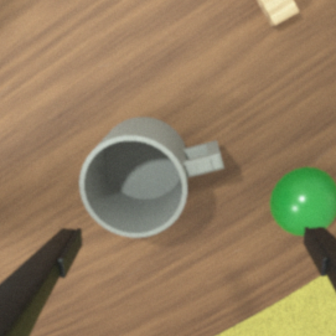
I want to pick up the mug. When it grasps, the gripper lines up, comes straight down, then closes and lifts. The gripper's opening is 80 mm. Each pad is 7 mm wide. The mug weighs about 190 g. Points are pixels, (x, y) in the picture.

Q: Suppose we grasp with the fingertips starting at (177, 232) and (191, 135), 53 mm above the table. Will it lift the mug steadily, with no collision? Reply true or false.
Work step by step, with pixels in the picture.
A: Way in: clear.
The fingers overlap it by 23 mm from their tips.
Width at the pads: 40 mm
Once gripped, the pads press on it head-on.
Weight: about 190 g
Center of mass: (146, 168), 31 mm horizontally from the middle of where it's gripped
The pads can hold that.
Answer: true
